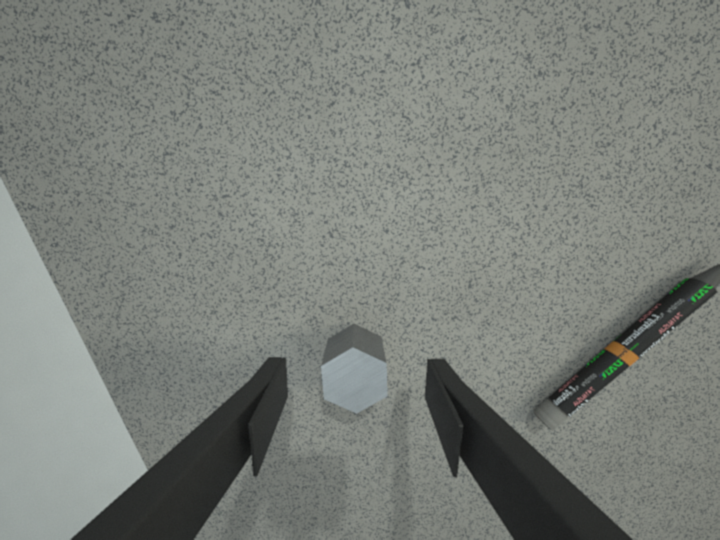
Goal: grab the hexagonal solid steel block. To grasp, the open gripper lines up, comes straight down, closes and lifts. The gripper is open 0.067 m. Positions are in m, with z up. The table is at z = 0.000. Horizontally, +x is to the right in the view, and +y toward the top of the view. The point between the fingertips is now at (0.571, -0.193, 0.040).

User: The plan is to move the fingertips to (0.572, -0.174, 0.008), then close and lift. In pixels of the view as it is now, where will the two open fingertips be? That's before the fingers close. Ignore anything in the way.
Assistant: (302, 314) and (416, 315)

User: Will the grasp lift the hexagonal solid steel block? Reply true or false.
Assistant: false

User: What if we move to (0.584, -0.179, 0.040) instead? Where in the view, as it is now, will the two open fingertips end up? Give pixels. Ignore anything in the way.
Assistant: (313, 350) and (454, 351)

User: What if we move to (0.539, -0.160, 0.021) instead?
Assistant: (232, 298) and (359, 299)

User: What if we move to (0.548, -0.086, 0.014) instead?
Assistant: (244, 151) and (379, 153)
